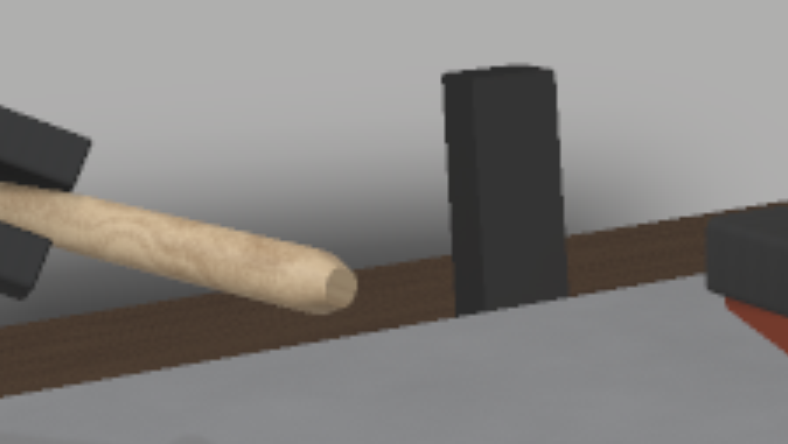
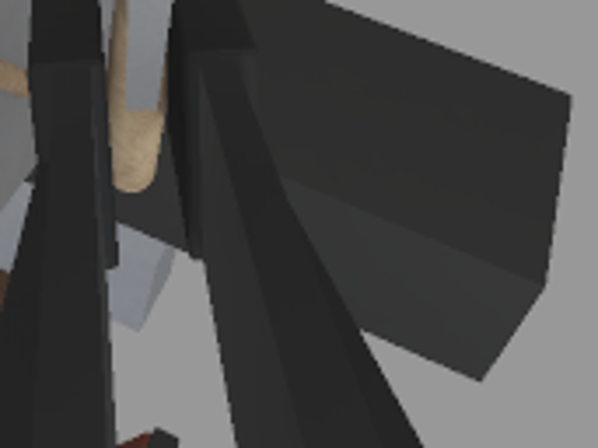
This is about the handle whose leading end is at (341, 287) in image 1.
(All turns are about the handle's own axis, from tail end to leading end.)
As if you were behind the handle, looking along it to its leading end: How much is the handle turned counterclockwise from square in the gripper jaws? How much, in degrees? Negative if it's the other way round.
-6
